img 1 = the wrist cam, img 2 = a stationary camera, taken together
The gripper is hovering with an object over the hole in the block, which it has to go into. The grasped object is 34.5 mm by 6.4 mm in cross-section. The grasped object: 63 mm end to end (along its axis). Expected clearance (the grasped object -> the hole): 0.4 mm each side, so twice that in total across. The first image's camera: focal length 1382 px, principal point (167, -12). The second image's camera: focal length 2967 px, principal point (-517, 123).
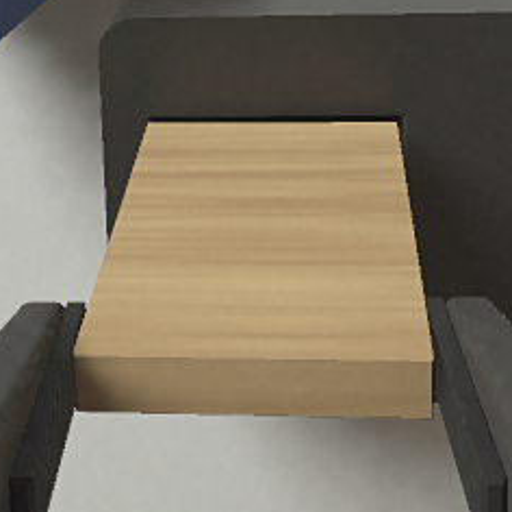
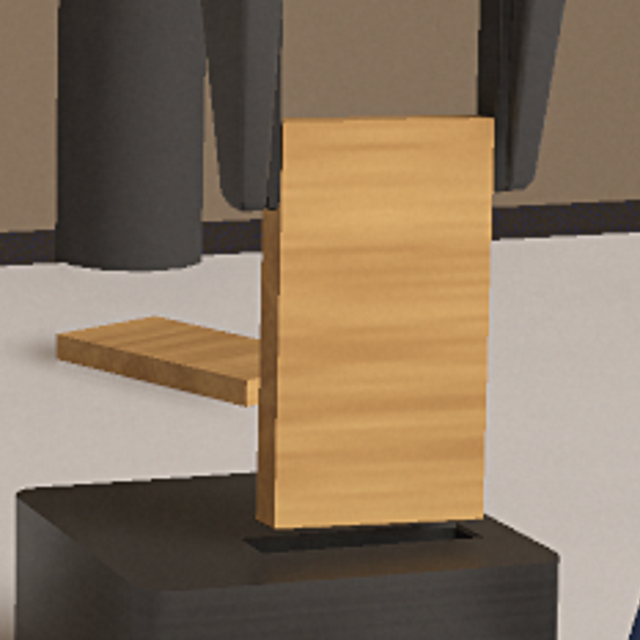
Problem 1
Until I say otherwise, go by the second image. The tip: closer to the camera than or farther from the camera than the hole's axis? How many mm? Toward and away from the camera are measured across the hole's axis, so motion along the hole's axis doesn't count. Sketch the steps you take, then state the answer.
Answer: The second image: tip at (369, 520), hole at (361, 537)
The first image: tip at (271, 144), hole at (276, 144)
Let g be the gap along the axis, d the offset away from the second image's camera, and s the offset to the right in the second image
s ≈ 1.1 mm
In the second image it looks 2.8 mm out along the axis: 0.96 g + 0.28 d = 2.8
In the first image it looks 0.0 mm out along the axis: 0.32 g + 0.86 d - 0.4 s = 0.0
Solving: g = 3.1 mm, d = -0.6 mm
Final answer: Closer, 0.6 mm
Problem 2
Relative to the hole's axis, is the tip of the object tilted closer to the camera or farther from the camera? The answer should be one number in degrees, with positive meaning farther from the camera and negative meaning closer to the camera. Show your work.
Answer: If it were straight, the object would be seen about 74° from end-on
It's seen about 77° from end-on
Its tail end leans 77 - 74 = 3° farther from the camera, so its tip points closer to the camera
Final answer: -3
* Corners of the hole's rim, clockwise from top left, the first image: (152, 121), (402, 118), (402, 167), (154, 169)
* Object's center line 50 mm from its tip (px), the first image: (256, 321)
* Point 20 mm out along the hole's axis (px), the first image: (276, 195)
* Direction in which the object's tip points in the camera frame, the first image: [0.10, -0.26, 0.96]
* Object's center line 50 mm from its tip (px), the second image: (377, 201)
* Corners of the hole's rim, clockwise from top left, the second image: (244, 539), (455, 523), (478, 536), (264, 552)
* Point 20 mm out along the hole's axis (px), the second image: (364, 412)
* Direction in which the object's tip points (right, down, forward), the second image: [0.00, 1.00, 0.10]
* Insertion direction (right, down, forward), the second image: [0.02, 0.99, 0.15]
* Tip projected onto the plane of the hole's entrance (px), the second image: (368, 539)
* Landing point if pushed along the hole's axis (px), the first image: (271, 136)
